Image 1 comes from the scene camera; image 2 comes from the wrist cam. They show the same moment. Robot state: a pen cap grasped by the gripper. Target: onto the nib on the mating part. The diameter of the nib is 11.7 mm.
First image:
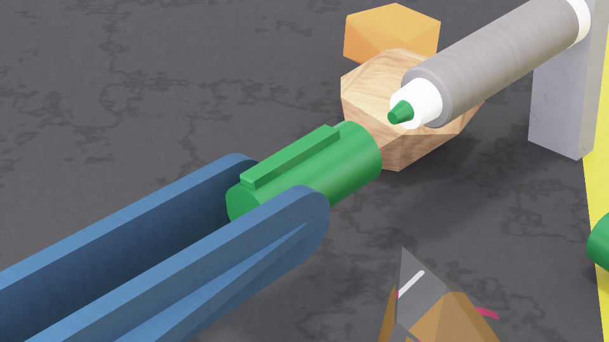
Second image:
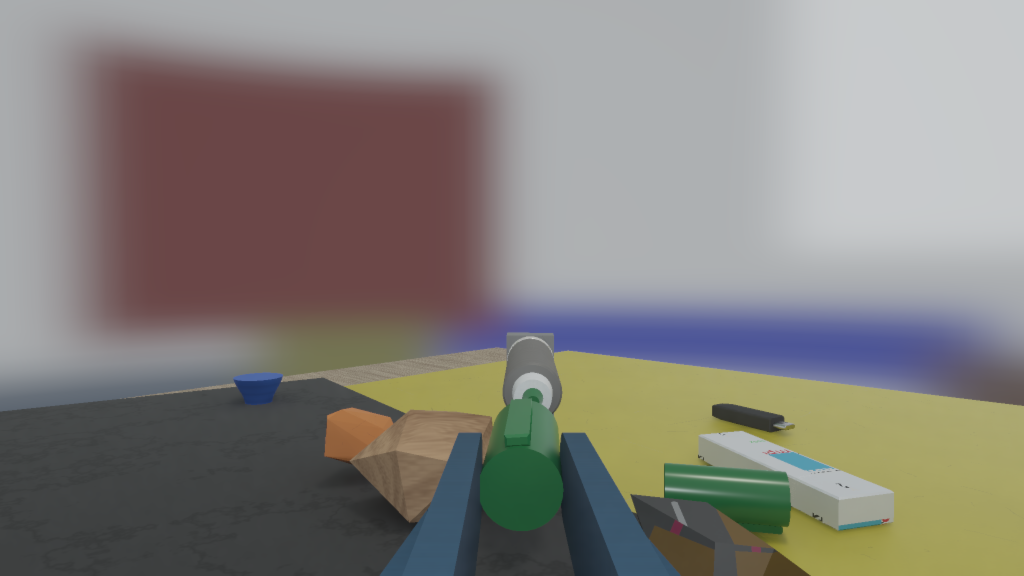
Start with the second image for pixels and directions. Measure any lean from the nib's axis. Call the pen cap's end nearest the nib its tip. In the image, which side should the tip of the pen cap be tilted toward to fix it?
Left
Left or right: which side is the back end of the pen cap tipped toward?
Left
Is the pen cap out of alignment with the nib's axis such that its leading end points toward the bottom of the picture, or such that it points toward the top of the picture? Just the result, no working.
Up
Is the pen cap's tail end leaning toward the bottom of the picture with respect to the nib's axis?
Yes
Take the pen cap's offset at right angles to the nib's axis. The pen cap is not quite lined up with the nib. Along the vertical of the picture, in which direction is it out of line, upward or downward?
Downward
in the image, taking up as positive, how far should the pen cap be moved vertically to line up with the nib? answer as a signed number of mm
+5.2 mm
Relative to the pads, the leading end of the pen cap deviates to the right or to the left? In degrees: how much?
Right, 3°
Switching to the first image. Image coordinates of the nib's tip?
[392, 118]
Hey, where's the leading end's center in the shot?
[358, 150]
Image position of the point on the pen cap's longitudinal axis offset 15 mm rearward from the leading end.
[316, 176]
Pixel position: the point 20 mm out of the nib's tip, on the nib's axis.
[338, 150]
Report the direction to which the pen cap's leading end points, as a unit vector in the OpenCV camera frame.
[0.72, -0.44, 0.54]
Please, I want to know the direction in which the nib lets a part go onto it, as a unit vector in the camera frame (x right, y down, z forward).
[0.70, -0.42, 0.58]
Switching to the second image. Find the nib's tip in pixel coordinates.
[532, 402]
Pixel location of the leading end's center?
[525, 432]
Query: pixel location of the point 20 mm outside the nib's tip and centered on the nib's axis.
[534, 420]
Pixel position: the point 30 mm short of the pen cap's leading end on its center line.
[521, 476]
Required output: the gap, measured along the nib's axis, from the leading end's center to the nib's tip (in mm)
10.7 mm
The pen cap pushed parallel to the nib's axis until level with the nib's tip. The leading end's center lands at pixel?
[525, 421]
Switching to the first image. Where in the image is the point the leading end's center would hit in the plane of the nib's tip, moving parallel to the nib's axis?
[386, 133]
